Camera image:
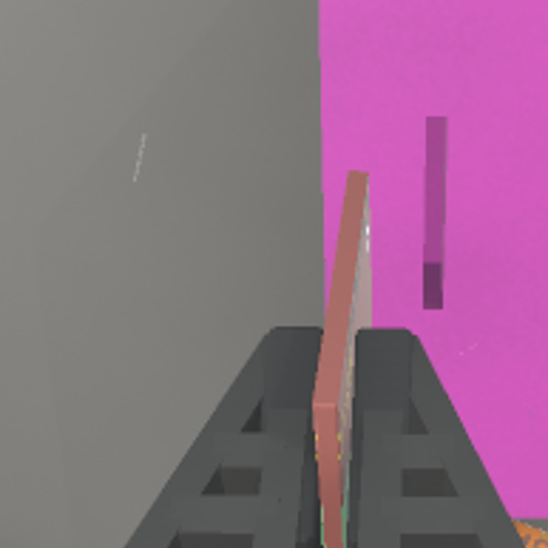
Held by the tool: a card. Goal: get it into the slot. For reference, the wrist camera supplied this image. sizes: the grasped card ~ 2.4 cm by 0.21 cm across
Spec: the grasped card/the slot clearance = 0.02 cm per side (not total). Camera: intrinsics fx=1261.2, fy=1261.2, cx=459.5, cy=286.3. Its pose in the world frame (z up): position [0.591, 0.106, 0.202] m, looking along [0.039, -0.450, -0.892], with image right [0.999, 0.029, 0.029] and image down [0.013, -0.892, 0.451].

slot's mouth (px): (434, 216)
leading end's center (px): (361, 260)
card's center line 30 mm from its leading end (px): (333, 480)
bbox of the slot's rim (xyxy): [422, 116, 447, 309]
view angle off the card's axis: 41°
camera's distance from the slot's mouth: 14.7 cm
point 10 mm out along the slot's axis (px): (435, 253)
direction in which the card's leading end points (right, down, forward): [0.03, -0.67, 0.74]
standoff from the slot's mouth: 12.9 mm
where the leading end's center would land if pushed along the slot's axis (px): (365, 211)
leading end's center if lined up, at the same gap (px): (436, 264)
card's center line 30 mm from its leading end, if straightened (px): (347, 411)
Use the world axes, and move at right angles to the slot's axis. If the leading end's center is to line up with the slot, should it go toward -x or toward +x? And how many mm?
+x, 8.0 mm
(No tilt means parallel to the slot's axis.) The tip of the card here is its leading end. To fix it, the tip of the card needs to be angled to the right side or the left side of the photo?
It needs to be angled to the left side.
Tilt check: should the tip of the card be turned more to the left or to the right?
left
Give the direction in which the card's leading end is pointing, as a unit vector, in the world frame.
[0.05, 0.26, -0.96]
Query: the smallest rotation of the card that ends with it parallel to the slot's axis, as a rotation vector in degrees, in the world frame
[-15, 3, 0]
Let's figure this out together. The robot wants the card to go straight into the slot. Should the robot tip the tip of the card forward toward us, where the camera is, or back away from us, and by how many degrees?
Back away from us, 15 degrees.
